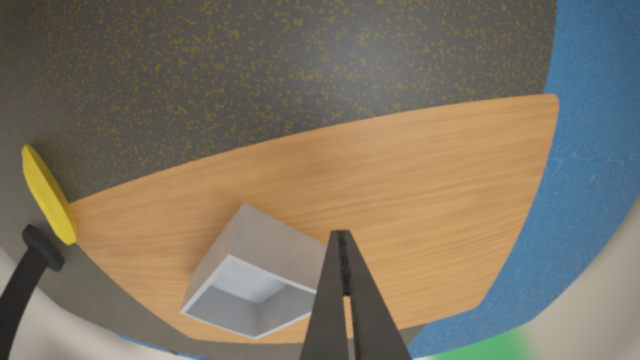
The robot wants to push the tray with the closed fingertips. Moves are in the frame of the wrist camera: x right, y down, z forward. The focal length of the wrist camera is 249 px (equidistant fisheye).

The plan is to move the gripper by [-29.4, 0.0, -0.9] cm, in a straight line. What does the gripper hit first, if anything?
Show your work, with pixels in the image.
Path of the gripper's tip: [339, 232] to [25, 207]
Height above the table: 3.3 cm to 3.3 cm
Nothing is in the way.
Answer: Nothing

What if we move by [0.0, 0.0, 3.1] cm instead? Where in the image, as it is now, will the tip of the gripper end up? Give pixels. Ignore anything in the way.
[335, 222]

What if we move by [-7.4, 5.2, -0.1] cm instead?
[211, 312]
